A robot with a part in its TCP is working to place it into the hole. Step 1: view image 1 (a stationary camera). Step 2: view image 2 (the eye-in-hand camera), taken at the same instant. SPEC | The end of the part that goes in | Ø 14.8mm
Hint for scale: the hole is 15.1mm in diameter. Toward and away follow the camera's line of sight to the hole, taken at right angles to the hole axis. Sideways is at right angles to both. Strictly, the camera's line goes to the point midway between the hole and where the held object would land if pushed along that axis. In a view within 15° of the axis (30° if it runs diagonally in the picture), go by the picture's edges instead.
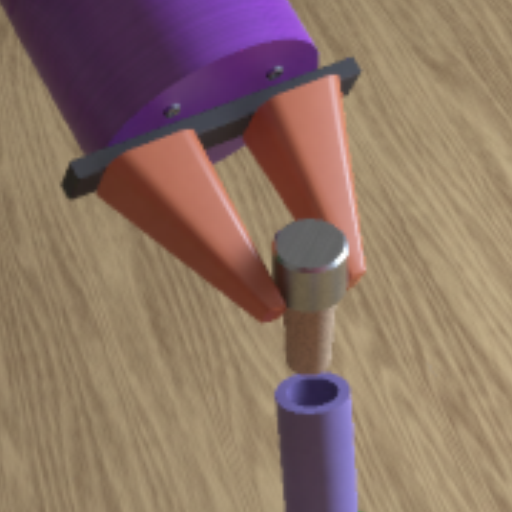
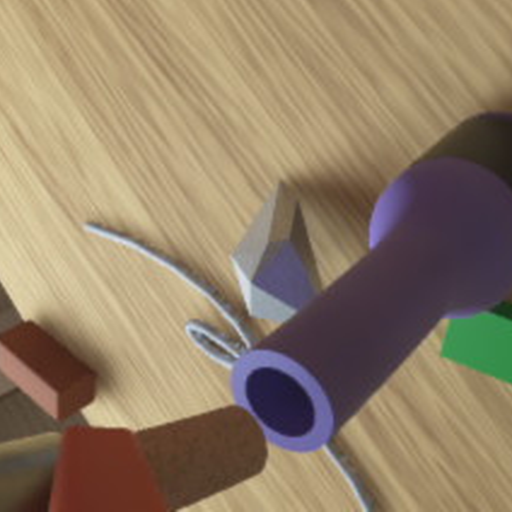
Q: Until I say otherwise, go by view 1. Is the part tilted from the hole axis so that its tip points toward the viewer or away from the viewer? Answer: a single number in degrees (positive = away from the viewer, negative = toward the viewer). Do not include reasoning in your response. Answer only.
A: 16
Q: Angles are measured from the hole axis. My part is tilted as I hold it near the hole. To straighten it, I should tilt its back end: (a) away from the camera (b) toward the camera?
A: a
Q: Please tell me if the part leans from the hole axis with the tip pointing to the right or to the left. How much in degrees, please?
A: 3° left
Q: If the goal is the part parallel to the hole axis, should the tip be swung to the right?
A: Yes
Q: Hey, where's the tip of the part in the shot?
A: x=308, y=358
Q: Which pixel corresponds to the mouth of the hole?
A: x=312, y=392
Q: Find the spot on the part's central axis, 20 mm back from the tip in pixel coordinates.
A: x=309, y=311
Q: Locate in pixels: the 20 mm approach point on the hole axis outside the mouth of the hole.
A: x=308, y=333
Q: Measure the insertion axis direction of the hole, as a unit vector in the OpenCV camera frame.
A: [0.12, 0.83, 0.55]
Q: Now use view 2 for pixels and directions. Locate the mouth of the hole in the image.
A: x=279, y=402
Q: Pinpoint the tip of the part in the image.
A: x=240, y=441
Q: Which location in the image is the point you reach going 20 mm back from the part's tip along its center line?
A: x=134, y=478
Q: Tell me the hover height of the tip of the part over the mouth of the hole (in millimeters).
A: 11.1
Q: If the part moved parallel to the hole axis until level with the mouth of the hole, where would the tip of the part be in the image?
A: x=283, y=405
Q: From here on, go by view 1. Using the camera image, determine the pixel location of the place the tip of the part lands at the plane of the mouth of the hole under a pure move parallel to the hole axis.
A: x=310, y=391
